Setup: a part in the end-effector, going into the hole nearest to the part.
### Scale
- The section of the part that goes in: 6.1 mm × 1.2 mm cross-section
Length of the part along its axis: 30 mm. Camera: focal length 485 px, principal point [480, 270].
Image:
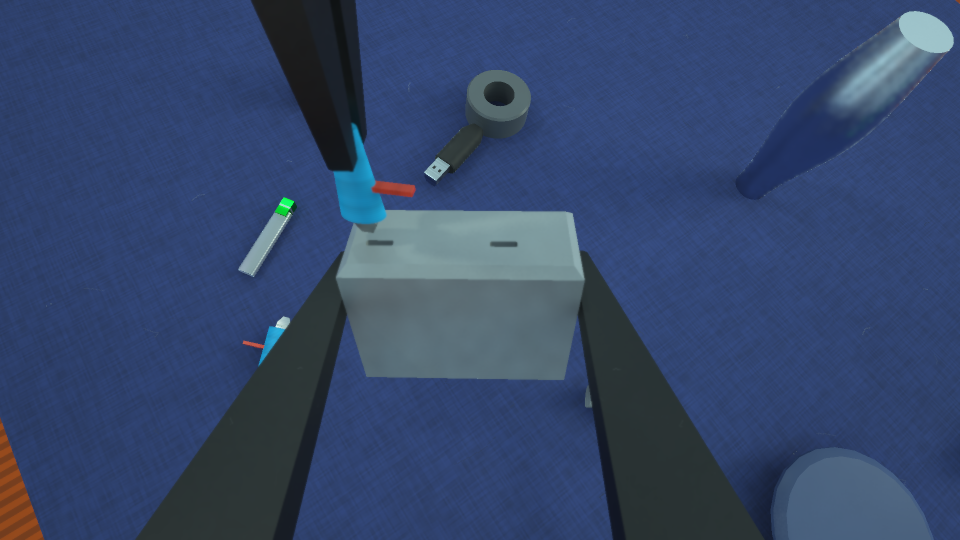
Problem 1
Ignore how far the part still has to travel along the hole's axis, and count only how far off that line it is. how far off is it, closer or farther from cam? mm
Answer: farther, 2.3 mm
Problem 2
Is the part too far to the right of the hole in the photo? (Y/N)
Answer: N
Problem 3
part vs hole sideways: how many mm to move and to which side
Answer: 2.2 mm, right
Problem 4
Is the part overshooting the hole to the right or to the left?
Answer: left
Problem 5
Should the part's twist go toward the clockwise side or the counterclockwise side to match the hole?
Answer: counterclockwise
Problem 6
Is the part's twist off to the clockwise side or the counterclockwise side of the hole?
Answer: clockwise
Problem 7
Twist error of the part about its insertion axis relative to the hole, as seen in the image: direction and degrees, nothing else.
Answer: clockwise 10°
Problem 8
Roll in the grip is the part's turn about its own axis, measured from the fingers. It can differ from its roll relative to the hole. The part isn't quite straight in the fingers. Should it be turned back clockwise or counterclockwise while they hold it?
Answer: It should be turned back counterclockwise, 10 degrees.
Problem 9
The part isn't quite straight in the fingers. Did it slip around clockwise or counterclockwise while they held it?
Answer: It slipped around clockwise, 10 degrees.
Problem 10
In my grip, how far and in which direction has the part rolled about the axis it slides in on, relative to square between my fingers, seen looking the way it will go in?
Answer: 10° clockwise
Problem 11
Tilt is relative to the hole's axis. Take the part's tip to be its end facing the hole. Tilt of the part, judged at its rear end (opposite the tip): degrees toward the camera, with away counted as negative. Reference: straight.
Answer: 4°
